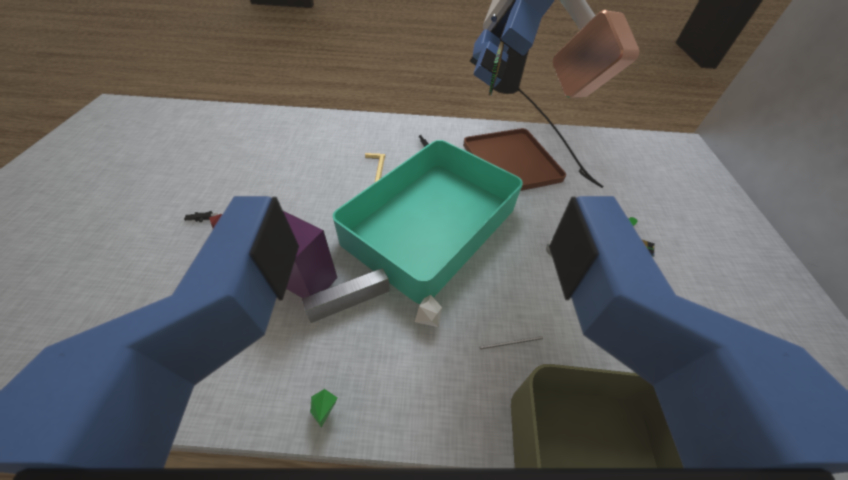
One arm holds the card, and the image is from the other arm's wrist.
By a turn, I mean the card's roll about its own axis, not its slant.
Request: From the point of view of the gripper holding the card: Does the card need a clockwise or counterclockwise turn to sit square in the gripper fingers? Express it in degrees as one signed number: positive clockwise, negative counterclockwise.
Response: -28
